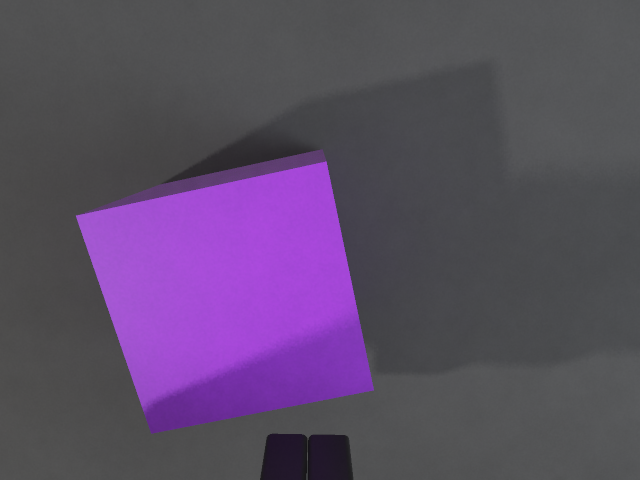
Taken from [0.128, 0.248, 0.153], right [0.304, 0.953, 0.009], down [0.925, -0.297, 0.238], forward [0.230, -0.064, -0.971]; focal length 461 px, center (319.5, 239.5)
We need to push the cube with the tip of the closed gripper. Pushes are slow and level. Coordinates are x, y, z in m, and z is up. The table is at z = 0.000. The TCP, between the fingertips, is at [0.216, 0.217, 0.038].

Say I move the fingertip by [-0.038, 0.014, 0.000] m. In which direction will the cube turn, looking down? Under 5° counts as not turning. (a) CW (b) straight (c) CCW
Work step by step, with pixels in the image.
The push goes from [307, 458] to [313, 327].
In the image, it goes mostly up.
The center of mass is at [249, 270]. Projected to the push's height, it's at [243, 283].
The push's line passes right of the center of mass.
Pushing up, right of the center of mass, turns it counterclockwise.
Answer: c

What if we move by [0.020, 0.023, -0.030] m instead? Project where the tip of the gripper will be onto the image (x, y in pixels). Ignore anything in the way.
[387, 429]
